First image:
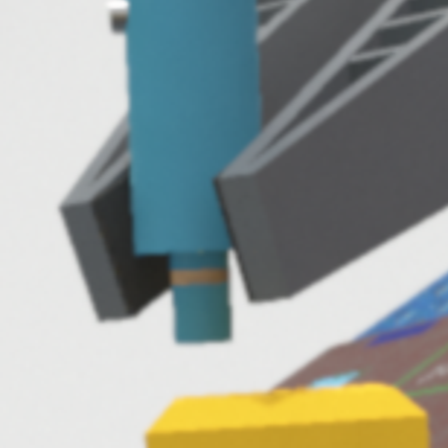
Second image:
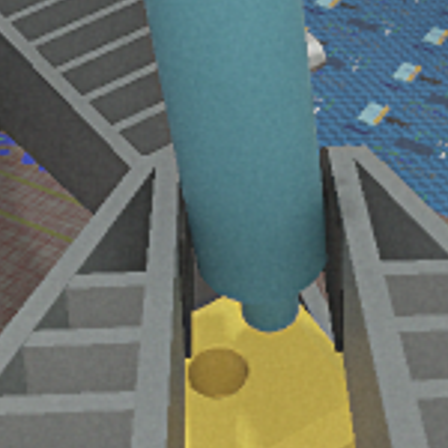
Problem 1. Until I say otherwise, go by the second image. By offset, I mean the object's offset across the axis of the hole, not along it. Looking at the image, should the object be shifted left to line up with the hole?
Yes
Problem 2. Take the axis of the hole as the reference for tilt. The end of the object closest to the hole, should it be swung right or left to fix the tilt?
It should be swung left.
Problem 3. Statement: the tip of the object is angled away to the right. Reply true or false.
true
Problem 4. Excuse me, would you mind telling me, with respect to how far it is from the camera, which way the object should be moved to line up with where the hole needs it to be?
Nearer the camera
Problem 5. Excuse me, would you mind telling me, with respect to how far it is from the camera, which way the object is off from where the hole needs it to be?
Too far from the camera
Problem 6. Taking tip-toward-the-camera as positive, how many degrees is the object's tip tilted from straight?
2.1 degrees
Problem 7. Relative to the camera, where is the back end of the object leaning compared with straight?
Away from the camera
